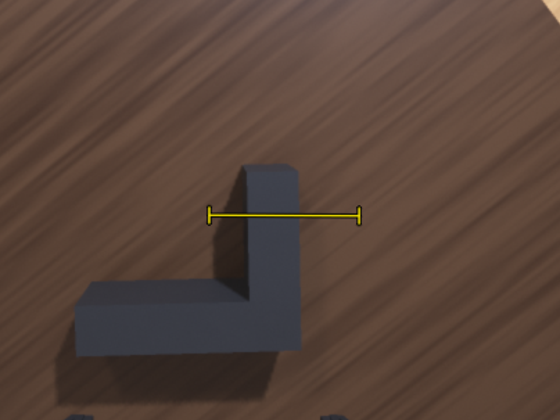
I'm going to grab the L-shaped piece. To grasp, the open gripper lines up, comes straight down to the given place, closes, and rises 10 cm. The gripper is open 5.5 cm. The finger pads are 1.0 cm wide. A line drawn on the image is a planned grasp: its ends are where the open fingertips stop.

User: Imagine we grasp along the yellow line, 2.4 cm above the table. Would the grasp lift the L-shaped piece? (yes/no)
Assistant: yes
